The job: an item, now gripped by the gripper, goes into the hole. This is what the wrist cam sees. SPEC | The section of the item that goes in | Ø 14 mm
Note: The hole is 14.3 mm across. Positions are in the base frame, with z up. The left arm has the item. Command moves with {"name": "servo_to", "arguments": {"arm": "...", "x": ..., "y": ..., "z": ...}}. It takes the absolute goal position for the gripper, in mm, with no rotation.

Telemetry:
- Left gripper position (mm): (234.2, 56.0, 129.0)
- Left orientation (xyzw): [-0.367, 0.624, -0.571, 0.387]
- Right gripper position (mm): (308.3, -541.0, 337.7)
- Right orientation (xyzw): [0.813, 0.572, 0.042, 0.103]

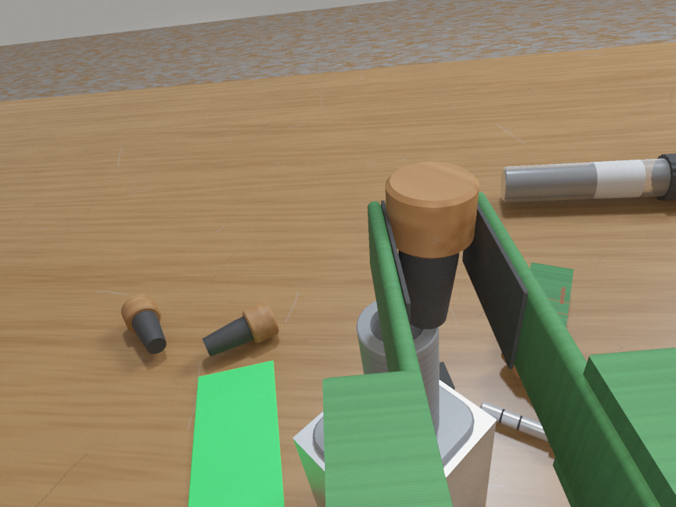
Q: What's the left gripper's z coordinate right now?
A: 129.0

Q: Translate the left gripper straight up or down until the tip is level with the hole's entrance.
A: {"name": "servo_to", "arguments": {"arm": "left", "x": 234.2, "y": 56.0, "z": 126.9}}
